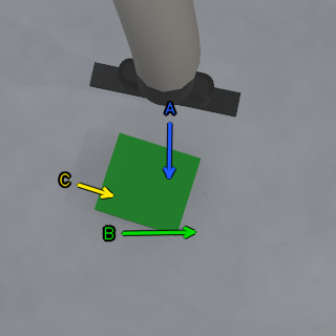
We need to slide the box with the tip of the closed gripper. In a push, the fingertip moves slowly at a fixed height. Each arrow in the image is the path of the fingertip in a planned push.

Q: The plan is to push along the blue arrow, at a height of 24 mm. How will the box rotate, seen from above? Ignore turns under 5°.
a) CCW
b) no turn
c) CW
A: c
